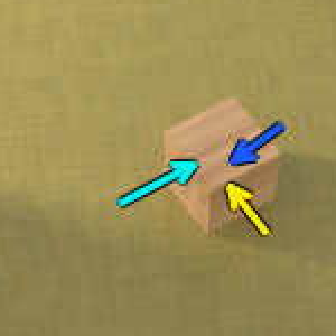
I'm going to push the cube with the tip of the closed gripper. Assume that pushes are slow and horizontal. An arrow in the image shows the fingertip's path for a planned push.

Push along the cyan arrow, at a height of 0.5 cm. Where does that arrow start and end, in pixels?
From [122, 202] to [193, 164]

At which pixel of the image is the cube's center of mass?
[220, 165]

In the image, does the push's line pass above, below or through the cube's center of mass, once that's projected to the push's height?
Above it

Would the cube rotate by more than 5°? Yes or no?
Yes
